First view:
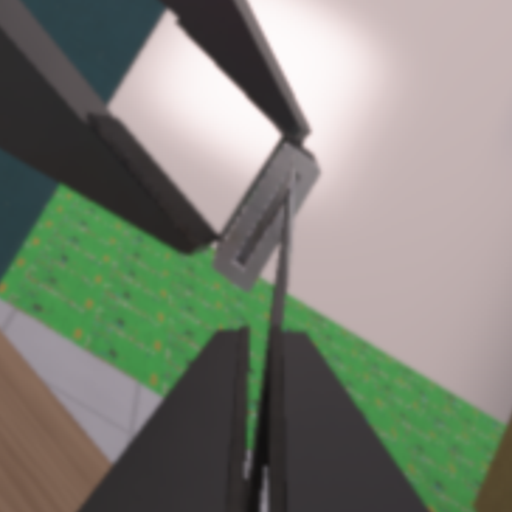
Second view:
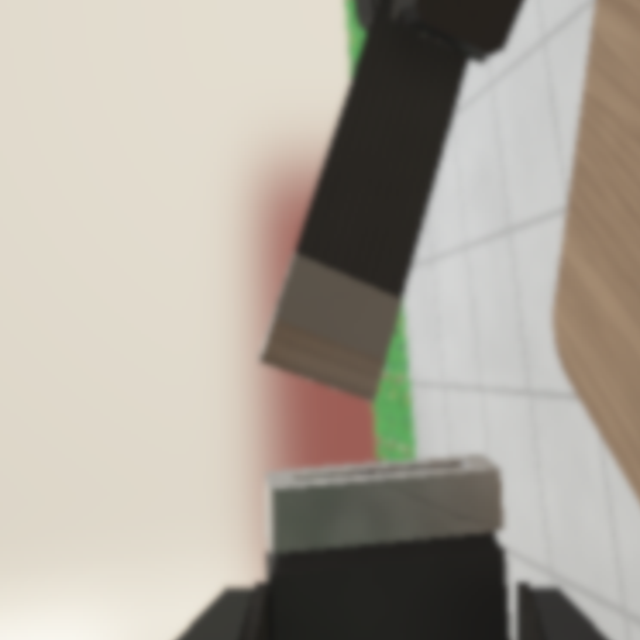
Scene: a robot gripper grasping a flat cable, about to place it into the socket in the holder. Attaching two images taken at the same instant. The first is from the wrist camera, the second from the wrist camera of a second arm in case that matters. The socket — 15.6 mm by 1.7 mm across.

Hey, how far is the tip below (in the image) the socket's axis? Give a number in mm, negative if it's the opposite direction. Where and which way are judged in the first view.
-4.2

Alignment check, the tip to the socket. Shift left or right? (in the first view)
left

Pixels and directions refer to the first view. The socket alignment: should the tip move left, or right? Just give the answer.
left

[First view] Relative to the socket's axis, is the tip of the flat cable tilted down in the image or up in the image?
up

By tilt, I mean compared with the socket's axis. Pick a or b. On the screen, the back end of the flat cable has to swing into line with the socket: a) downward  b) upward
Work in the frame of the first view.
b

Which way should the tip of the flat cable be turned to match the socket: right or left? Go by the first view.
Left

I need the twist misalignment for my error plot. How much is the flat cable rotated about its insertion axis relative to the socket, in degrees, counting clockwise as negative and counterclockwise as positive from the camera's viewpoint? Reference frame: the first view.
31°
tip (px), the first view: (292, 198)
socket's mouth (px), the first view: (267, 218)
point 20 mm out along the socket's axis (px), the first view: (266, 249)
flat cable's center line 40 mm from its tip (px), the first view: (264, 420)
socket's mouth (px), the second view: (381, 470)
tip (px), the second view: (318, 383)
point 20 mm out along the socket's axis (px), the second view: (372, 246)
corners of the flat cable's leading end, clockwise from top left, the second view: (257, 362), (260, 362), (374, 402), (370, 401)
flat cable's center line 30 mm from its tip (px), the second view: (406, 91)
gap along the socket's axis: 7.8 mm
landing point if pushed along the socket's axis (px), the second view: (320, 473)
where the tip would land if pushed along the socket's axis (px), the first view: (291, 189)

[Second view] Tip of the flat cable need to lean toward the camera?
No

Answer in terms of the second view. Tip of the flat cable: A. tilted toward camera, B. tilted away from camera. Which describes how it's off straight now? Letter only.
A
